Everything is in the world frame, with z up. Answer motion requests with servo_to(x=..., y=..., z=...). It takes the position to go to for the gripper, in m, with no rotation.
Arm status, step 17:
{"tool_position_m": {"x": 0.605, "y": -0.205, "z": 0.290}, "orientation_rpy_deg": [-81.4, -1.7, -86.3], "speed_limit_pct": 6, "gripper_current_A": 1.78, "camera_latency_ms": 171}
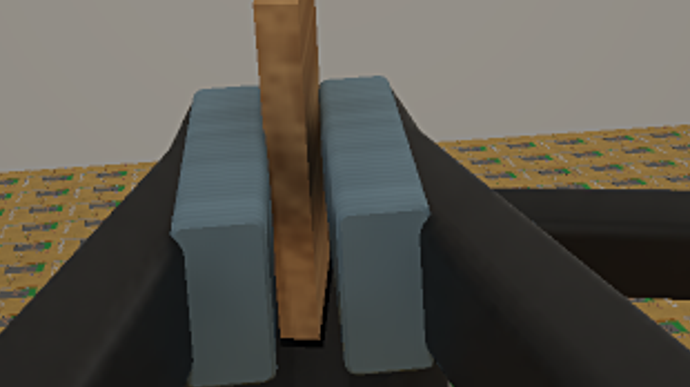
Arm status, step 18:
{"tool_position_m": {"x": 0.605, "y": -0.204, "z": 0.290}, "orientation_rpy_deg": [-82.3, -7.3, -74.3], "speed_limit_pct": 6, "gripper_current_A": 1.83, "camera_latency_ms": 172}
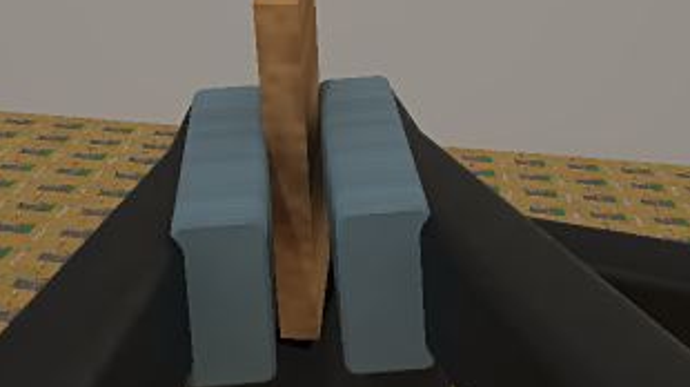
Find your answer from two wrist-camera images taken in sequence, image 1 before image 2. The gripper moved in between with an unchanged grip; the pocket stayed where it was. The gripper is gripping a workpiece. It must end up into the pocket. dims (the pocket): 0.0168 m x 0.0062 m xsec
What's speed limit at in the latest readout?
6%
